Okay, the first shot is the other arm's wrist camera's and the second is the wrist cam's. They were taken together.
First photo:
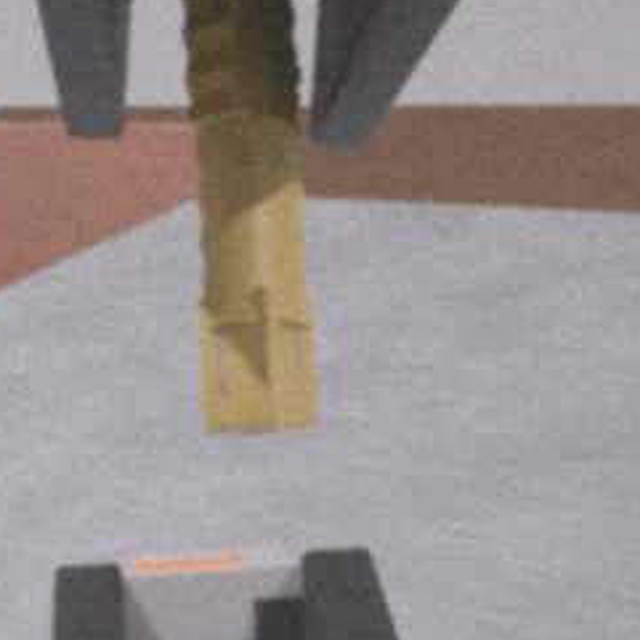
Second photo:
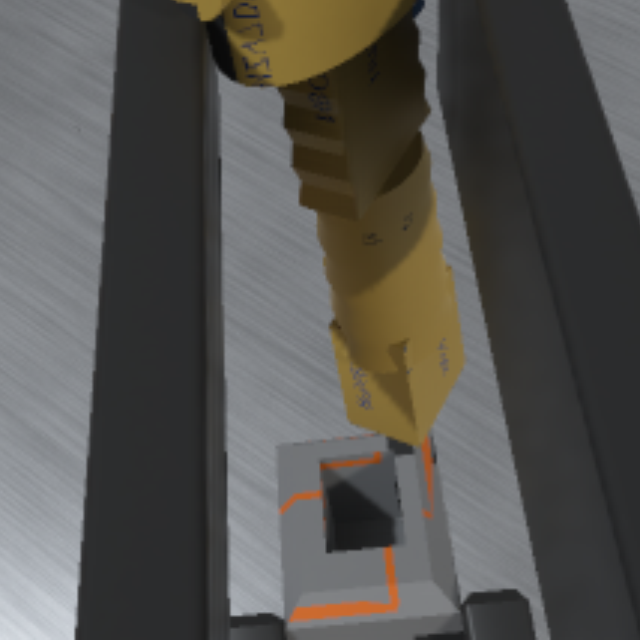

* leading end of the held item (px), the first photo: (262, 430)
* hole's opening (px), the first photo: (207, 548)
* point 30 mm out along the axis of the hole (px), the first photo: (186, 234)
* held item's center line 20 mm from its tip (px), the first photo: (251, 221)
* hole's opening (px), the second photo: (360, 500)
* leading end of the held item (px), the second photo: (408, 395)
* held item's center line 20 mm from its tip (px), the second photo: (380, 232)
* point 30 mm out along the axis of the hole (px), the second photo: (309, 265)
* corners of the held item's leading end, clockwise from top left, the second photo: (397, 346), (463, 367), (420, 448), (352, 423)
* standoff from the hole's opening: 11 mm
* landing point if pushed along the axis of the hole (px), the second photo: (423, 476)
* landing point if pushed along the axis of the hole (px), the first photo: (269, 544)

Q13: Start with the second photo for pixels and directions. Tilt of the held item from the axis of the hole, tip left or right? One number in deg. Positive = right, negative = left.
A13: -0.5

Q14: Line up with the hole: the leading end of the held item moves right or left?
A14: left

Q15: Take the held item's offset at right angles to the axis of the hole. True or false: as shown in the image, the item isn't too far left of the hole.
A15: True

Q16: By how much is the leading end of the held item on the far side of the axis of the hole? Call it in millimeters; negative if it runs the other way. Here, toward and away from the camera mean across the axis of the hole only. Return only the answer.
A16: 1

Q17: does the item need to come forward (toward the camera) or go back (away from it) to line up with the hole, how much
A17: forward, 1 mm

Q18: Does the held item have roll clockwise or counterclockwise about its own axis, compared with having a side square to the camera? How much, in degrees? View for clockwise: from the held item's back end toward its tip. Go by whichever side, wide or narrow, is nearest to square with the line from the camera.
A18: 31.9 degrees clockwise

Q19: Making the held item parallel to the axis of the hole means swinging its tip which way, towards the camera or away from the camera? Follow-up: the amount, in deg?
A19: 0.6 degrees towards

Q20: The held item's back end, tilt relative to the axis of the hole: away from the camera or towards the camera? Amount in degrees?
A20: 0.6 degrees towards

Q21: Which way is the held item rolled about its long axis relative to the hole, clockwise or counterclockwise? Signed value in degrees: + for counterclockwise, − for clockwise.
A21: -30.8

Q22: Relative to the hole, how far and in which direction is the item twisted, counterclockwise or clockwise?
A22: It's twisted 30.8° clockwise.

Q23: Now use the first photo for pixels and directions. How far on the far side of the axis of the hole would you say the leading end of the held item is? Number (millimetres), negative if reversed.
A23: 2
